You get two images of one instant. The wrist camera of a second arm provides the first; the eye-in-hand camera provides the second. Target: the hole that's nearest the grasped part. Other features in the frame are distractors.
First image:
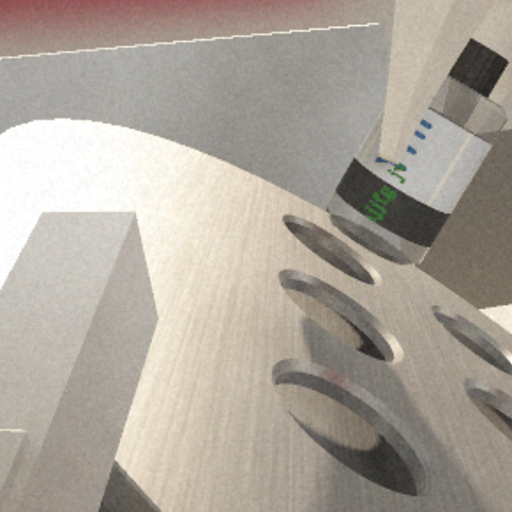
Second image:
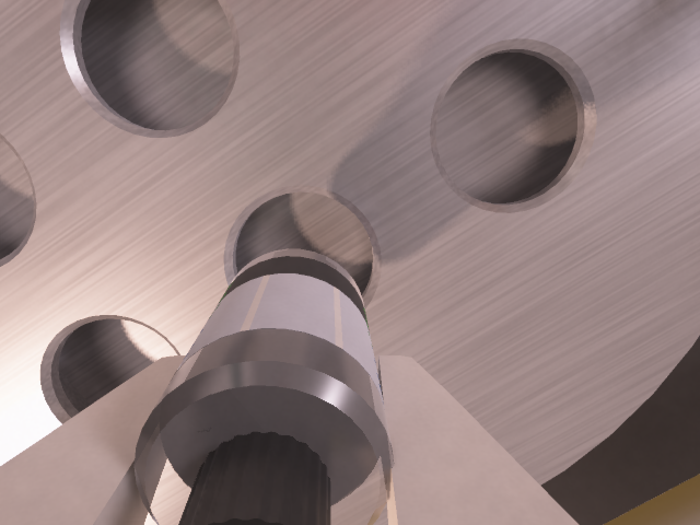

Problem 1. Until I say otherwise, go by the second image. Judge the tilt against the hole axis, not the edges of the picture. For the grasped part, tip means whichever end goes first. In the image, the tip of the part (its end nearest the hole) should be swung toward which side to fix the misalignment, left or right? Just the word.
right

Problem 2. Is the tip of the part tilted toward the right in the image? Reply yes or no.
no

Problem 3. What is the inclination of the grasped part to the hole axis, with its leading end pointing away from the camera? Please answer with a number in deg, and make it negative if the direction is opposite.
-3

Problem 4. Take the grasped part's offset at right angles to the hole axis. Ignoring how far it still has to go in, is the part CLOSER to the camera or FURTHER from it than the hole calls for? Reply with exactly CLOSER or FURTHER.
FURTHER

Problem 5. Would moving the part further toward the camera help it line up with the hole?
Yes
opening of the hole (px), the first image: (341, 314)
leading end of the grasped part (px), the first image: (369, 240)
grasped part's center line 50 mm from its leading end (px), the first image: (458, 92)
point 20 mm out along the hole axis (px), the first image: (379, 259)
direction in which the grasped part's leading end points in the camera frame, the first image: [-0.51, 0.85, 0.12]
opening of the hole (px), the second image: (303, 264)
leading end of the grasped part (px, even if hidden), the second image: (295, 313)
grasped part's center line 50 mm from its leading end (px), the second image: (267, 471)
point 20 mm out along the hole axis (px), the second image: (296, 285)
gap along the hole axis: 23 mm
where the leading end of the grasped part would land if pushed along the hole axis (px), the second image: (302, 285)
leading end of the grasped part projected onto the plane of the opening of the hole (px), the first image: (327, 301)
